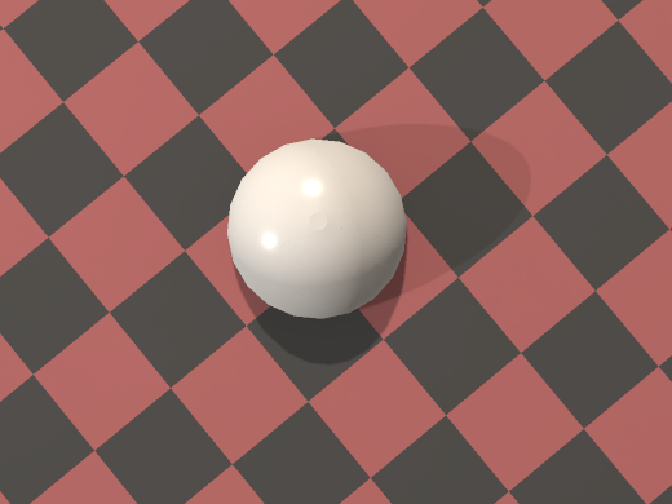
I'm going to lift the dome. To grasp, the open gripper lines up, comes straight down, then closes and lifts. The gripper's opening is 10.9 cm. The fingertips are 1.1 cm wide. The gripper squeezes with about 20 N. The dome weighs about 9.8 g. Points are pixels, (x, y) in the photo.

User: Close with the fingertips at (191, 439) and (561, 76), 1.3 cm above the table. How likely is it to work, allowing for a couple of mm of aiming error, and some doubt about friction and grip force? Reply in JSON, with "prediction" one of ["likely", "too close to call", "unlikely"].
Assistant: {"prediction": "unlikely"}
